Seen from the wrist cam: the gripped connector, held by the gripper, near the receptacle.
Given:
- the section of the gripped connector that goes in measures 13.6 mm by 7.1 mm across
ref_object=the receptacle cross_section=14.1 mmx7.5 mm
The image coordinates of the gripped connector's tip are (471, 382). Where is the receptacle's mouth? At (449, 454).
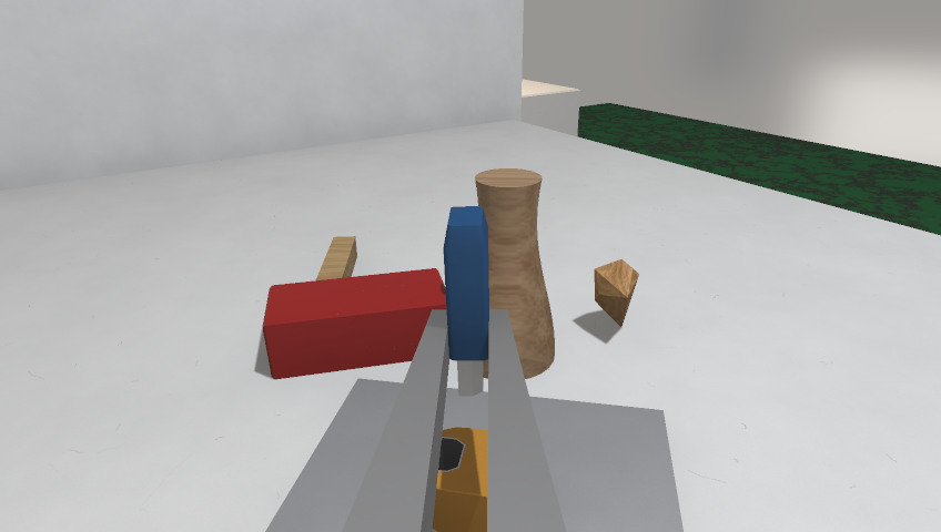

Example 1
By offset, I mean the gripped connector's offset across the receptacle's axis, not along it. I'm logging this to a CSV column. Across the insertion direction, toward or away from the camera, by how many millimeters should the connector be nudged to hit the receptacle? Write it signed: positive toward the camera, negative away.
3.5

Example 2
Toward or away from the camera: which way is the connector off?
Away from the camera

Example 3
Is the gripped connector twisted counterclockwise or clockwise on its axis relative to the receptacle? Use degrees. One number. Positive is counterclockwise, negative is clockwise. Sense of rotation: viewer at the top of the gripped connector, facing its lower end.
8.7

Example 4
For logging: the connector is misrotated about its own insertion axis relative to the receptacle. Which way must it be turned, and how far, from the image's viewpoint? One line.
clockwise 8.7 degrees

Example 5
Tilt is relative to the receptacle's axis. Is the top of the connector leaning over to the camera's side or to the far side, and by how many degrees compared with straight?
To the camera's side, 2.0 degrees.

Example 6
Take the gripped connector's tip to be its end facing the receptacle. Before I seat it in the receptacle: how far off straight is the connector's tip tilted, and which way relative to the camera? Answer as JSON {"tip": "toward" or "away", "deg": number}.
{"tip": "away", "deg": 2.0}

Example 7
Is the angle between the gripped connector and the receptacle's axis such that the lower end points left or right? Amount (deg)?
Right, 1.0°

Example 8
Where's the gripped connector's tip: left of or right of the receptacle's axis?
Right

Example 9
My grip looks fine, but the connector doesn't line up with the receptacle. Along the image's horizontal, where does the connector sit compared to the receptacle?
To the right of it.
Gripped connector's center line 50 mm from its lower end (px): (466, 230)
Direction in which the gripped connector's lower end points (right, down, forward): [0.03, 0.89, 0.45]
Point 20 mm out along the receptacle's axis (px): (447, 402)
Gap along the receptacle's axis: 24.8 mm
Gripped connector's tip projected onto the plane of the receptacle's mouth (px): (472, 445)
